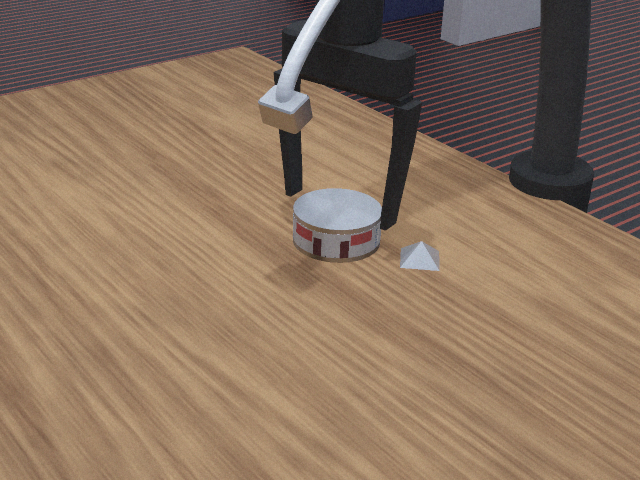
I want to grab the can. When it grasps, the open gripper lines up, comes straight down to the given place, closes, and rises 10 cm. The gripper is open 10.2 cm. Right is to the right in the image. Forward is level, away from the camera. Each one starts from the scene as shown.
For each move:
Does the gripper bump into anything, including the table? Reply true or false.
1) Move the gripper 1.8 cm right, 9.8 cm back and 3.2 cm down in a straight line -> true
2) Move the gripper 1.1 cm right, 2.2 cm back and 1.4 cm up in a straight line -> false
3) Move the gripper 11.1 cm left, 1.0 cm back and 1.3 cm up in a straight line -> false
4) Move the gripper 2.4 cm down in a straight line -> false
